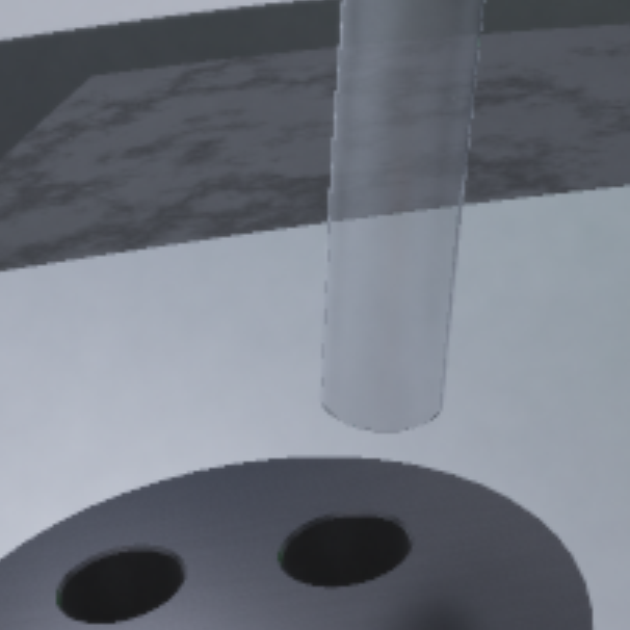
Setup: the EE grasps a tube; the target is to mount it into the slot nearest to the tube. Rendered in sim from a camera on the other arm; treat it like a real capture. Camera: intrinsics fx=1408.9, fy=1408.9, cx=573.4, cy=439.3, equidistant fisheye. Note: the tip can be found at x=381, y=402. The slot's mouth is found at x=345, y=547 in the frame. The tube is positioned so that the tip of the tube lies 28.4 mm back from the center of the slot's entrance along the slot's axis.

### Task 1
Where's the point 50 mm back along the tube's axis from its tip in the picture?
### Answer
x=399, y=157

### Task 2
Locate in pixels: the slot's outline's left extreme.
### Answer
x=282, y=557

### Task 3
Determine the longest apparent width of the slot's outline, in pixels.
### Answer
128 px

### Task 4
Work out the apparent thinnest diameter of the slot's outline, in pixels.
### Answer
70 px

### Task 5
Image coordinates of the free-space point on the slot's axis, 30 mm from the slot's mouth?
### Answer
x=321, y=415

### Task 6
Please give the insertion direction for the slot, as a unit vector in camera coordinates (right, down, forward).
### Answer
[0.07, 0.87, 0.50]

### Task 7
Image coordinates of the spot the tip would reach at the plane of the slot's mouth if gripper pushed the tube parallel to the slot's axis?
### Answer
x=400, y=526

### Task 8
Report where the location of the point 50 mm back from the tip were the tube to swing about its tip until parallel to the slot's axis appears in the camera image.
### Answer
x=346, y=155

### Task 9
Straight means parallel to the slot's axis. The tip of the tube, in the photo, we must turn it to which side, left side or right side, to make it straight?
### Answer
right

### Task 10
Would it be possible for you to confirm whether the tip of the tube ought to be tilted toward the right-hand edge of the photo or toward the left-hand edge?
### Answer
It ought to be tilted toward the right-hand edge.

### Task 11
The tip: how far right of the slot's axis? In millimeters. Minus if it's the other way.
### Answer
+12

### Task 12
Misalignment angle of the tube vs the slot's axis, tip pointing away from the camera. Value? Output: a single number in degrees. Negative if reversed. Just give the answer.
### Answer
+4

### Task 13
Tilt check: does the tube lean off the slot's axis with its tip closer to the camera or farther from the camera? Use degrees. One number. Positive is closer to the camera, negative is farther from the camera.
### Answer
-4

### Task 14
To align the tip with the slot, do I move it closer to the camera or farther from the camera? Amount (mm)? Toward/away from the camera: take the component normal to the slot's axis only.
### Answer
Closer, 4 mm

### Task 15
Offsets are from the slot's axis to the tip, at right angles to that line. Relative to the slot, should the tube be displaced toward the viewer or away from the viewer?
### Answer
Toward the viewer

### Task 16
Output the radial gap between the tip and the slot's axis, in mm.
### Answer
12 mm
